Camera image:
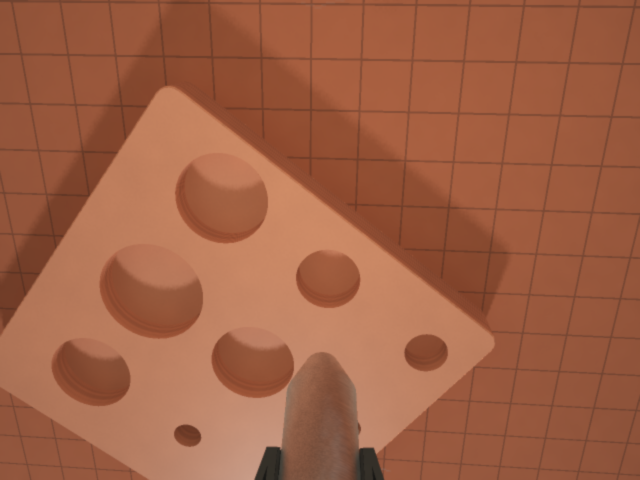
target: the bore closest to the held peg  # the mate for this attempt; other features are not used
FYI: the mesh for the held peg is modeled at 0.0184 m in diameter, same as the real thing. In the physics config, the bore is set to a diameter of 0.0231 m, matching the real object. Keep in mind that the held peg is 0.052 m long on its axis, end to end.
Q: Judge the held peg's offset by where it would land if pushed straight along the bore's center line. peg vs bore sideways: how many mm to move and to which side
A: 1.5 mm, left
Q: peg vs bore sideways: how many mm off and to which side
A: 1.5 mm, right
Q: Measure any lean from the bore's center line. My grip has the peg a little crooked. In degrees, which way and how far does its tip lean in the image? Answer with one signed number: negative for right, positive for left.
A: 4°
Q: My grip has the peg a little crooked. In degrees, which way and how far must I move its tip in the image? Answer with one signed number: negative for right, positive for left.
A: -4°
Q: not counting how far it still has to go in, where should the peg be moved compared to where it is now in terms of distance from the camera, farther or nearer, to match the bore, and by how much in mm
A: nearer, 5.0 mm
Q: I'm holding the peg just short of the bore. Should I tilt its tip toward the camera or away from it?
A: Away from the camera.
